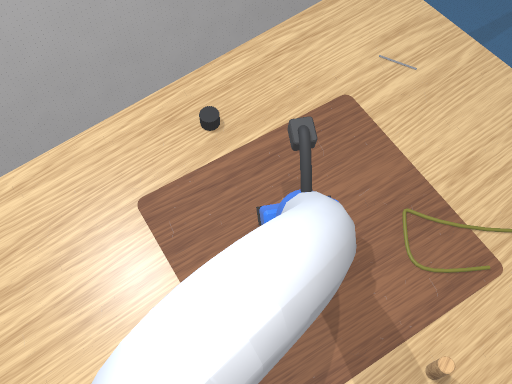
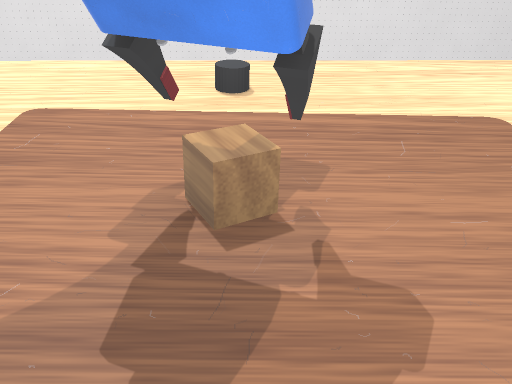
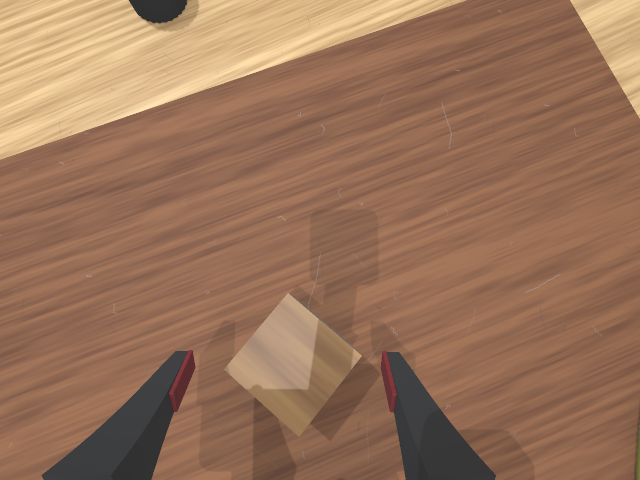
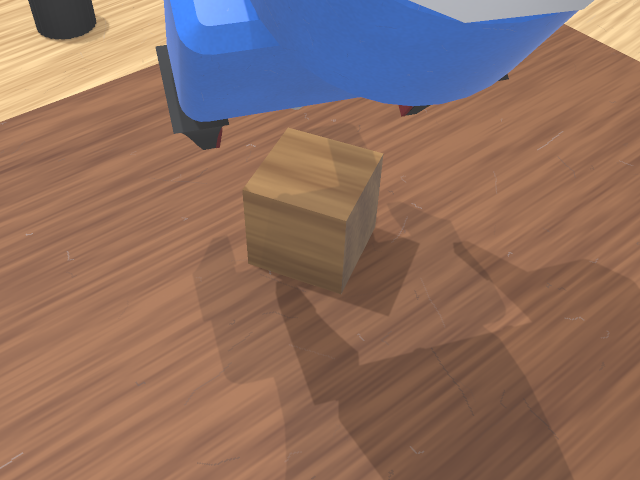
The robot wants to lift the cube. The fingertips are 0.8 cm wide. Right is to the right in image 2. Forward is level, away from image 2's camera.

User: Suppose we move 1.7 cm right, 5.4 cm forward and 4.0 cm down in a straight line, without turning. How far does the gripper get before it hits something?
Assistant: All the way
